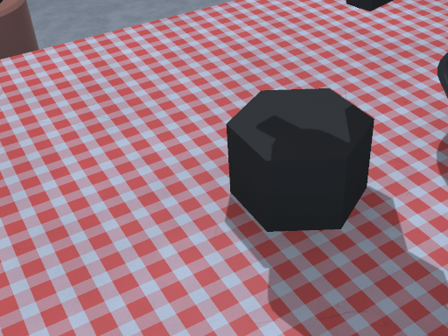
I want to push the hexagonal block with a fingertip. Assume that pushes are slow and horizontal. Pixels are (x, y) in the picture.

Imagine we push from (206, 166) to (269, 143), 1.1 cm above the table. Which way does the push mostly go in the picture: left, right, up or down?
right

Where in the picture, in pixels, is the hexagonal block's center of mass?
(299, 157)

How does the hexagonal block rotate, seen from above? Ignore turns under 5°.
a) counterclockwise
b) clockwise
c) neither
b
